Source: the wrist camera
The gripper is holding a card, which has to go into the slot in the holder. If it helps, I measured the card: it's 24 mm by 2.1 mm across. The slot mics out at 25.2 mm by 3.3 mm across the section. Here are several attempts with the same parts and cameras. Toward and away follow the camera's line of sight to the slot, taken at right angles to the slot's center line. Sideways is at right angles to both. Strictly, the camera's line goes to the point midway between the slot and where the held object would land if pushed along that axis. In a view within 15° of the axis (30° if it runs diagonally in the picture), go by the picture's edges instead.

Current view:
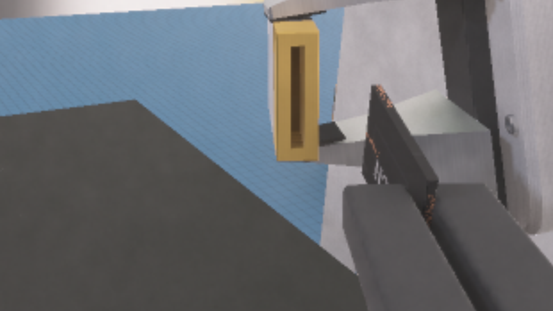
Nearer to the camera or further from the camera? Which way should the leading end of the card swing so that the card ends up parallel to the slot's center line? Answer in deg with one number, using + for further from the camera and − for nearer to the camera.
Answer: 20
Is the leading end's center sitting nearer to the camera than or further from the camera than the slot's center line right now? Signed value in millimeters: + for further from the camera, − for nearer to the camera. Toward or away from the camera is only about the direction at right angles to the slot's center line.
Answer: 10
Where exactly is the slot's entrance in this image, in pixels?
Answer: (297, 98)
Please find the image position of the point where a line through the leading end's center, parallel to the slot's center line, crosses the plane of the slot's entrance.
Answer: (362, 115)
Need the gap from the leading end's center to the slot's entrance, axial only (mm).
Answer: 10 mm

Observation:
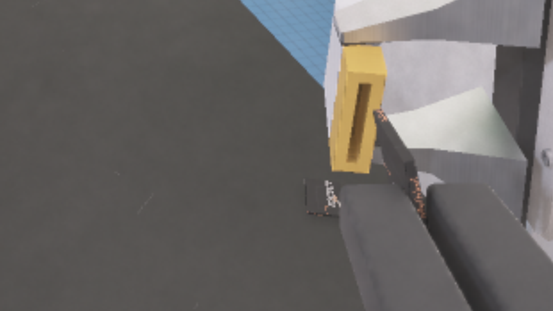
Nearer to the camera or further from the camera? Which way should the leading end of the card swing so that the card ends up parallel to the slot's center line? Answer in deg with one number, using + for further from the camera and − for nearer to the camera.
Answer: -15
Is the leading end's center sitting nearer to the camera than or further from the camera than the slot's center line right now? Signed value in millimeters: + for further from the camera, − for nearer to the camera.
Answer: -6
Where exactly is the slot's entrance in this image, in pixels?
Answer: (358, 124)
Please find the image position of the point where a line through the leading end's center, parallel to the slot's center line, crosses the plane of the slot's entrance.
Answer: (376, 101)
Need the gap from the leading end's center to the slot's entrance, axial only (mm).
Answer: 24 mm

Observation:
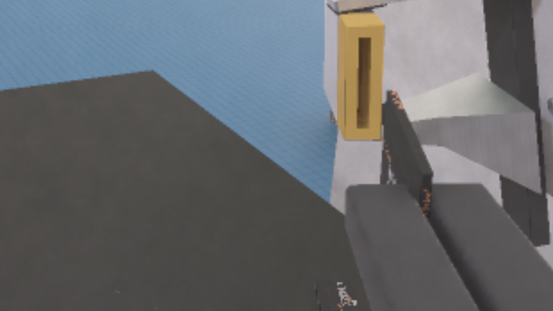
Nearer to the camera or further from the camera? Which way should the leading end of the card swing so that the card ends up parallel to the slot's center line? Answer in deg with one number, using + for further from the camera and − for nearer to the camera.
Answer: 9
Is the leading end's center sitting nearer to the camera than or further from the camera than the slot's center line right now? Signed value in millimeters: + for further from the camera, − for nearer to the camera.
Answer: 3
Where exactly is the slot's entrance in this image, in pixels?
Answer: (363, 83)
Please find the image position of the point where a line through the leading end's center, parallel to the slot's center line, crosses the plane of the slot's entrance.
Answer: (364, 94)
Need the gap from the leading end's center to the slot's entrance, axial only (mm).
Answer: 30 mm

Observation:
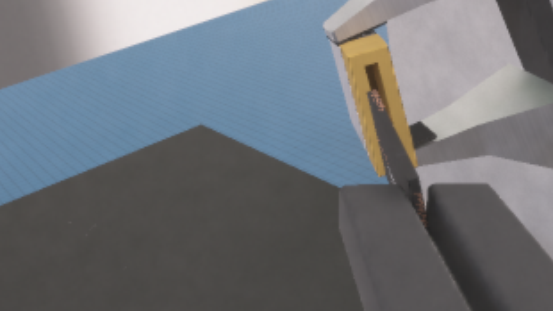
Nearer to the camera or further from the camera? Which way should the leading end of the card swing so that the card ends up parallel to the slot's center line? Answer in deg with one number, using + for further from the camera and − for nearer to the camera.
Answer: 14
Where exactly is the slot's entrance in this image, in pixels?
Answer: (383, 112)
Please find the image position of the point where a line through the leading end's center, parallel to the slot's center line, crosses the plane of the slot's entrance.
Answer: (370, 116)
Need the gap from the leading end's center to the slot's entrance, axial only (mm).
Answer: 13 mm

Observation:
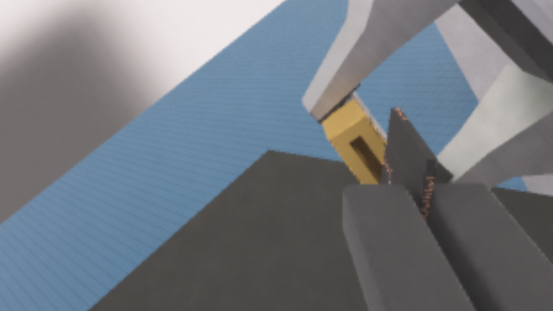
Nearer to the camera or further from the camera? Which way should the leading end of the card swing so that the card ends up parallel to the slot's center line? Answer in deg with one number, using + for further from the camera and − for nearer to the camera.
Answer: 0
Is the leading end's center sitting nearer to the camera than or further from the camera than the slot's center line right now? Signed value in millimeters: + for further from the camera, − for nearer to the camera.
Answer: -5
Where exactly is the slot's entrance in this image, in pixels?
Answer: (385, 181)
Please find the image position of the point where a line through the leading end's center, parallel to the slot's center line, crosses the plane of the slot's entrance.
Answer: (387, 156)
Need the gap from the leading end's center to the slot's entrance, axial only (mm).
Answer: 1 mm

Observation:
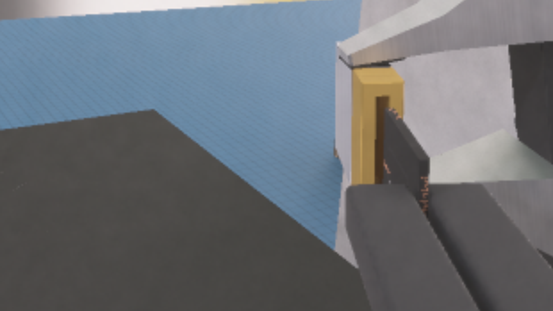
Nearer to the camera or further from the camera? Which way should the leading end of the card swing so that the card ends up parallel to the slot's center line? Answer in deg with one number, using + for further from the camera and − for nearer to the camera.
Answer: 0
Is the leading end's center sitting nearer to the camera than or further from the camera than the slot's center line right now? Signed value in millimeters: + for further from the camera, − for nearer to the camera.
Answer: 0
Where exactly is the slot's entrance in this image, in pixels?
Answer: (381, 147)
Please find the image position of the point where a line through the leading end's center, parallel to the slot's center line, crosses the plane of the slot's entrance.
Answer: (381, 147)
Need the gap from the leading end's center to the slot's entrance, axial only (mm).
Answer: 7 mm

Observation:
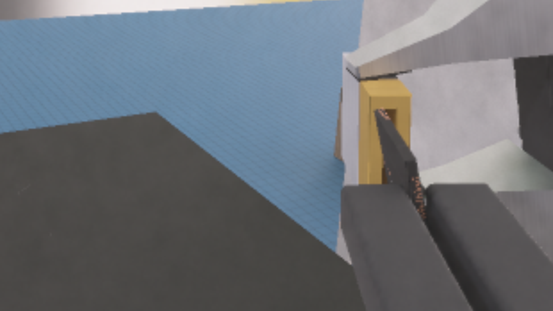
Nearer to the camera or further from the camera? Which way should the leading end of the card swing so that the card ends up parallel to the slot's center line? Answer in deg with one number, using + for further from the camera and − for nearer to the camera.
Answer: 0
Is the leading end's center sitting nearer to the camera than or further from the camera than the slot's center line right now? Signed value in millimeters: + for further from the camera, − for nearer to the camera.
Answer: -4
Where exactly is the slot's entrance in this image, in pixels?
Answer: (389, 158)
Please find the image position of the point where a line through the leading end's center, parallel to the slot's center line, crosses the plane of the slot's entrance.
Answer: (379, 144)
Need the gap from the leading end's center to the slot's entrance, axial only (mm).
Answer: 9 mm

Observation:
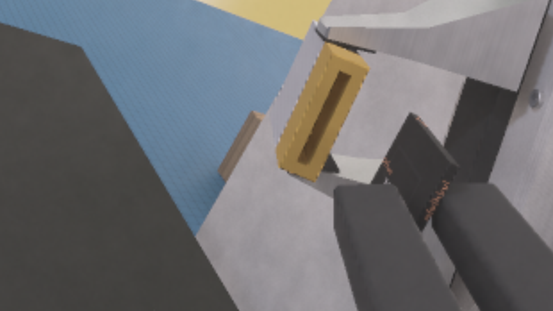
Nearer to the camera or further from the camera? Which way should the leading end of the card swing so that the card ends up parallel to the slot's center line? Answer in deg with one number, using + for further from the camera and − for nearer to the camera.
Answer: 0
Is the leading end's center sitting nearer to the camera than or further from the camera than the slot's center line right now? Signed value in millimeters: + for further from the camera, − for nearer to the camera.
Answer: 11
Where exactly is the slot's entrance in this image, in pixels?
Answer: (323, 119)
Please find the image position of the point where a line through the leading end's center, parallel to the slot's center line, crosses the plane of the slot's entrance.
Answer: (377, 139)
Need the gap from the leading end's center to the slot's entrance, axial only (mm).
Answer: 13 mm
